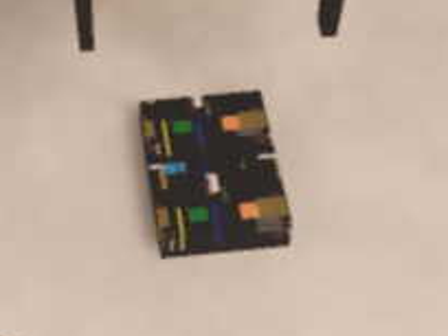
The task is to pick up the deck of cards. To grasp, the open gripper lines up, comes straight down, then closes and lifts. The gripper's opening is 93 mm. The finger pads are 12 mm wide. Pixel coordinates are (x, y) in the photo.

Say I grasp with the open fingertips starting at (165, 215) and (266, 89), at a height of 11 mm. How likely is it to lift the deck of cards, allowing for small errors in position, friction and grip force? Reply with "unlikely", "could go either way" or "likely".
unlikely
